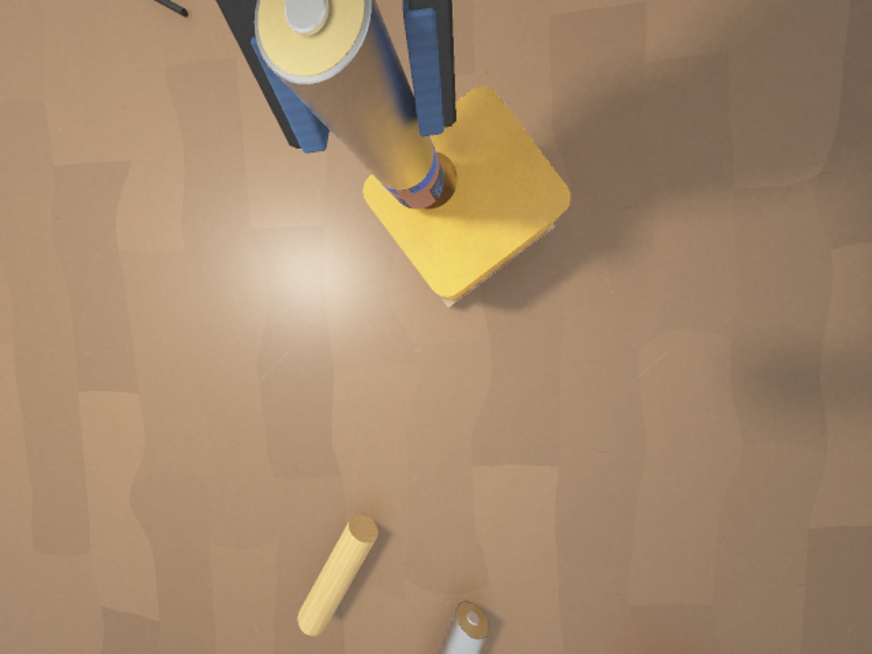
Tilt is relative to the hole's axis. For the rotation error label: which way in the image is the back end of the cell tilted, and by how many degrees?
Left, 5.5°
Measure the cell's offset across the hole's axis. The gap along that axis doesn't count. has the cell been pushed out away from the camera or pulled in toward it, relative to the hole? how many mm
pulled in toward the camera, 2.4 mm
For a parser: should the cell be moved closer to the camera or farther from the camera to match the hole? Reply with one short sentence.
It should be moved farther from the camera.
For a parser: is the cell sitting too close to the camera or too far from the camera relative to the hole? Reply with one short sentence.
It is too close to the camera.
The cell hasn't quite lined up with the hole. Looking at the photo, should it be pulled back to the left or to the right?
It should be pulled back to the right.
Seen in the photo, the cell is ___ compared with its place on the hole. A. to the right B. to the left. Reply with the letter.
B
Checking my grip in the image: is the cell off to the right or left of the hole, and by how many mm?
Left, 4.4 mm
